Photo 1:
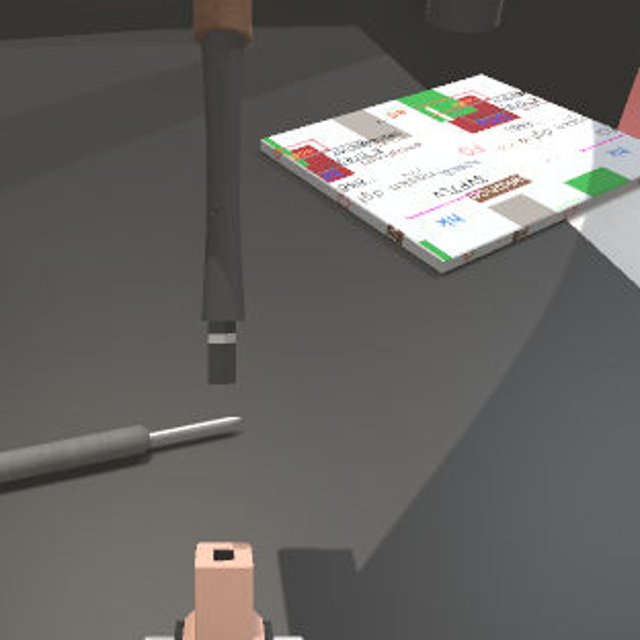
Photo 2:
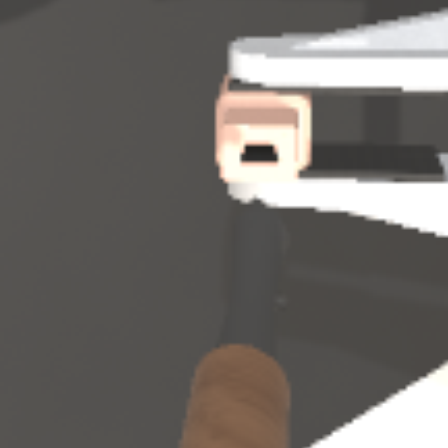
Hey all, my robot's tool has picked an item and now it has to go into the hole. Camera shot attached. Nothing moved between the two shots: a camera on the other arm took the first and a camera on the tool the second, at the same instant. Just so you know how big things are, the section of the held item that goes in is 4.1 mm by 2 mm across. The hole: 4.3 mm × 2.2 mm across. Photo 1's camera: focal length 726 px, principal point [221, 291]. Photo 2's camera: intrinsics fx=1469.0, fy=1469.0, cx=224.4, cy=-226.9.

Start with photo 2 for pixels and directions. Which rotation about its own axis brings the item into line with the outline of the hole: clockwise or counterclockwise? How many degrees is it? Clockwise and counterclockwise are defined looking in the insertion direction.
Can't tell exactly from this view: probably between 10 deg counterclockwise and 39 deg counterclockwise. A closer look or another angle would help.
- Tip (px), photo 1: [223, 383]
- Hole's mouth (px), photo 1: [223, 554]
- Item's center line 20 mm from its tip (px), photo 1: [223, 219]
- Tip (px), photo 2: [263, 211]
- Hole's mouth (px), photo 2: [259, 153]
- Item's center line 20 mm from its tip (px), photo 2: [254, 282]
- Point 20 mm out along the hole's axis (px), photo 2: [251, 207]
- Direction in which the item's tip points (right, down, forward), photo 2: [0.07, -0.03, 1.00]
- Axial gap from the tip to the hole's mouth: 21.0 mm
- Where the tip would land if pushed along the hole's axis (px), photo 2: [270, 154]
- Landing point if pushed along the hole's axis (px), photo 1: [223, 558]
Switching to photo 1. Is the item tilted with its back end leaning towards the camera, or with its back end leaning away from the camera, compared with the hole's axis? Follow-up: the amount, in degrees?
0 deg
